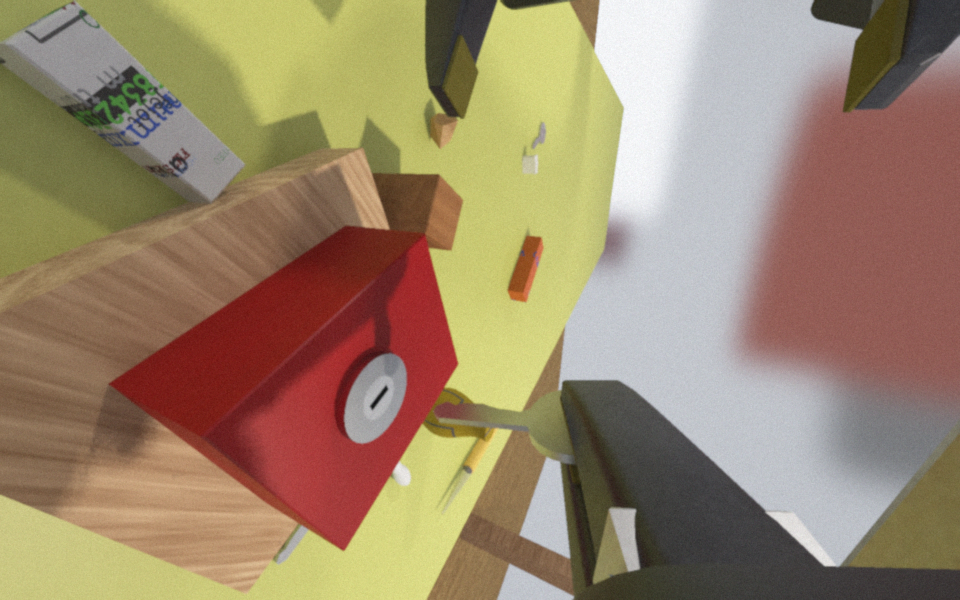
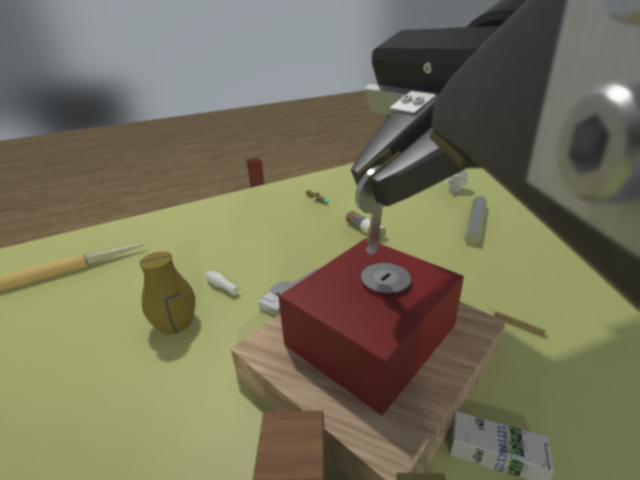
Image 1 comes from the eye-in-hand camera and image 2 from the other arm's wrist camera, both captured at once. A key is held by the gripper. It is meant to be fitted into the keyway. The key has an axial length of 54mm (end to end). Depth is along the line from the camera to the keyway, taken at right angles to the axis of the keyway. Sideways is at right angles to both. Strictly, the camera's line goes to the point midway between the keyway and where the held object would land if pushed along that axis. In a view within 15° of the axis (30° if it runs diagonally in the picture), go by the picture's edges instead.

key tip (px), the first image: (435, 410)
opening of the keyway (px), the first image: (379, 397)
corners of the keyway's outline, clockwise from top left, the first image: (386, 384), (388, 389), (372, 410), (369, 406)
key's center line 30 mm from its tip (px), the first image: (529, 418)
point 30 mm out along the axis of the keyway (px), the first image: (464, 427)
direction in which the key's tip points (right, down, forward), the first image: [-0.92, 0.05, 0.38]
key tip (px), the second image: (371, 253)
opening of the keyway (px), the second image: (385, 276)
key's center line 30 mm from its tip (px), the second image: (375, 209)
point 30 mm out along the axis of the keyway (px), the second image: (388, 230)
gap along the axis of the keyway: 16 mm
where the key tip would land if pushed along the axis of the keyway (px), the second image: (370, 276)
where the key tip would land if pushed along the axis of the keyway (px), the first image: (395, 396)

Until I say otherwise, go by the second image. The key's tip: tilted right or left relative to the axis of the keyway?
left

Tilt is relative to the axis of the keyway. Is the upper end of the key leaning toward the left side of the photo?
No

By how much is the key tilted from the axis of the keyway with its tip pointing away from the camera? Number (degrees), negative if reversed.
12

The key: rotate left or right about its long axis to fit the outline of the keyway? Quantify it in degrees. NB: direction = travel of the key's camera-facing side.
right, 14°

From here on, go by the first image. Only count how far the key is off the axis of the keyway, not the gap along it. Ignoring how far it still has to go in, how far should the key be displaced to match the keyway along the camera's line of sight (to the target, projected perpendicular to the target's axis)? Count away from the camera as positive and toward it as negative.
-8 mm

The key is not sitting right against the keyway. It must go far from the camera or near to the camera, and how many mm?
Near to the camera, by 8 mm.
